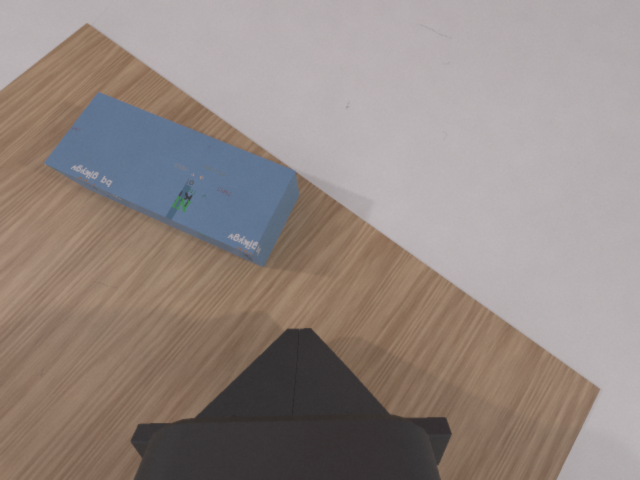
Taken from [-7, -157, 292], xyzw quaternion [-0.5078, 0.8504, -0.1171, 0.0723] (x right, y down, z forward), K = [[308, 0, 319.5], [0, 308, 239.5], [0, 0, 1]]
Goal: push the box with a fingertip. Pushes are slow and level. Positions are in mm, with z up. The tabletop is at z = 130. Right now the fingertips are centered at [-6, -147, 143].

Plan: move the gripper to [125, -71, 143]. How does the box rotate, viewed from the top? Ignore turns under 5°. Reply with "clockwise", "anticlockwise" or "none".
none

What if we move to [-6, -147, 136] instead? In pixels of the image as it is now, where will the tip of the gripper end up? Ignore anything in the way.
[300, 334]

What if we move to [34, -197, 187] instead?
[361, 175]

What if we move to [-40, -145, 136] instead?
[332, 405]

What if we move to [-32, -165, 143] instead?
[364, 369]

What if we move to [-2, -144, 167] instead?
[284, 330]
